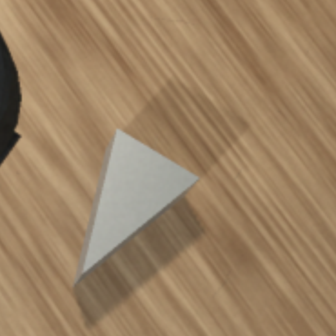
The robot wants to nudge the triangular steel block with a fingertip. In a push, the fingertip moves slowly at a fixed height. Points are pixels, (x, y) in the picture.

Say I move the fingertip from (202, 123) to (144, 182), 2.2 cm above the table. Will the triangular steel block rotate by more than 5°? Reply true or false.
false
